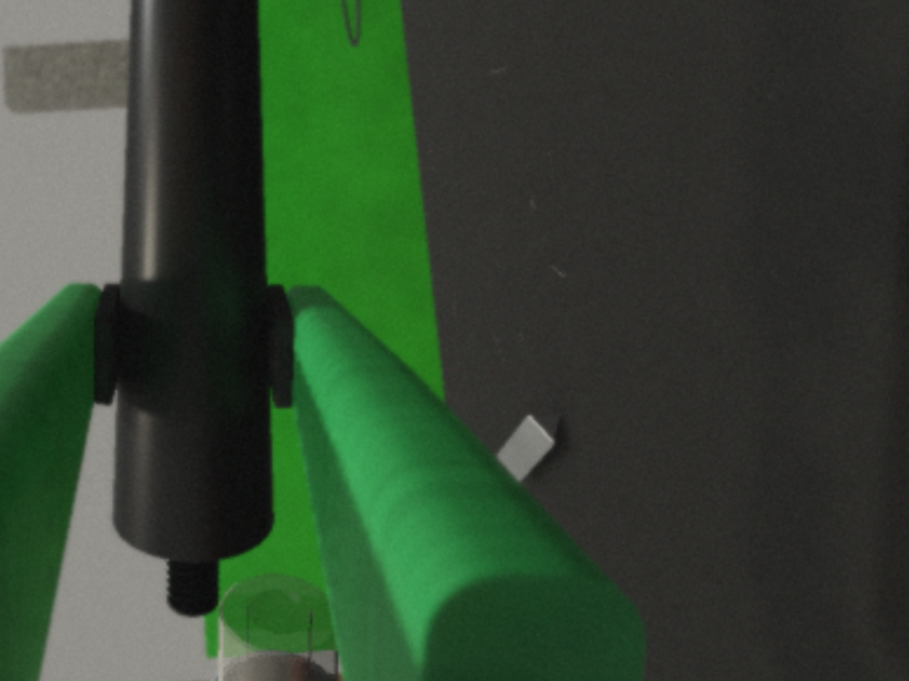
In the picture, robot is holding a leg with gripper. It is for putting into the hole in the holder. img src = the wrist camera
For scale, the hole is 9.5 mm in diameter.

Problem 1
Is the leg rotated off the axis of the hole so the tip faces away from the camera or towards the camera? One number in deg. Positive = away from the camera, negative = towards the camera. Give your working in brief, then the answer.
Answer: If it were straight, the leg would be seen about 53° from end-on
It's seen about 56° from end-on
Its rear end leans 56 - 53 = 3° away from the camera, so its tip points towards the camera
Answer: -3

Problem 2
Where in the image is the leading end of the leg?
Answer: (192, 601)

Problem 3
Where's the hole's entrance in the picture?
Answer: (279, 610)

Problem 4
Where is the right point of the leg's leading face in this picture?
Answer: (218, 602)

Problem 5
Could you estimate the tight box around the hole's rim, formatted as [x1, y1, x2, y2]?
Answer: [247, 589, 312, 633]

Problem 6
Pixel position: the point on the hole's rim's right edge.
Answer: (311, 612)

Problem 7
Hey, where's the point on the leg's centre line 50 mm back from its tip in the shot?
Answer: (193, 270)

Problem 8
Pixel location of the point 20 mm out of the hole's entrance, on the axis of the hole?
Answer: (282, 486)

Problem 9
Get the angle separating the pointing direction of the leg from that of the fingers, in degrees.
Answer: 93°

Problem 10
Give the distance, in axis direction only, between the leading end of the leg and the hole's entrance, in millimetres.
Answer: 1.5 mm

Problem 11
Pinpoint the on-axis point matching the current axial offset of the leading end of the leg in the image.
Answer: (279, 602)

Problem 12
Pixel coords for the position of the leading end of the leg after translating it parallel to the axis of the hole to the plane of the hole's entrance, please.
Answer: (192, 610)

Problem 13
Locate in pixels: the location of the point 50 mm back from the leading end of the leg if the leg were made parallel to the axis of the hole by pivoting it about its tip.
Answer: (194, 275)

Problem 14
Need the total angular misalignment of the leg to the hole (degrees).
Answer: 3°
